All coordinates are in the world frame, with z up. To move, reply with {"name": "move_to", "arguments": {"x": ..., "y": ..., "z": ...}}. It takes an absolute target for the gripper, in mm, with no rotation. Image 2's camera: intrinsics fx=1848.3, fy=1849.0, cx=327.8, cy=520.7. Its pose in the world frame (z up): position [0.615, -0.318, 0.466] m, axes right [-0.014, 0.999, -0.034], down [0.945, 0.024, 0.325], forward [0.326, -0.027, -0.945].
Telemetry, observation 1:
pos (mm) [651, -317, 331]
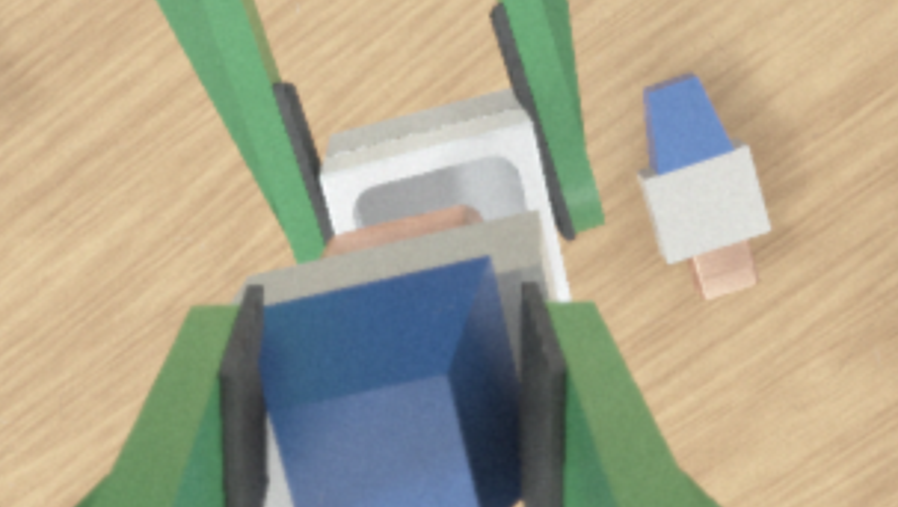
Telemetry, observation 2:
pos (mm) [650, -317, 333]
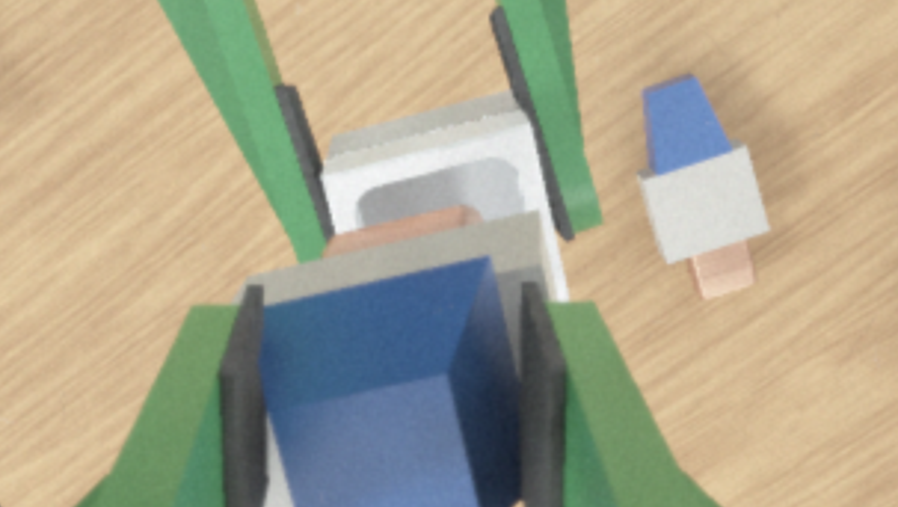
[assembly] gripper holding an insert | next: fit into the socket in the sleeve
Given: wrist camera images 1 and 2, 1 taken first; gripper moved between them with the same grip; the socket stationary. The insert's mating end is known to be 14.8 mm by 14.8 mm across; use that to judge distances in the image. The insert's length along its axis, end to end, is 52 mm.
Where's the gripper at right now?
[650, -317, 333]

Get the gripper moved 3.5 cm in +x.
{"name": "move_to", "arguments": {"x": 685, "y": -317, "z": 333}}

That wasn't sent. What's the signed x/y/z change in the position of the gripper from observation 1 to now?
[-1, 0, 2]
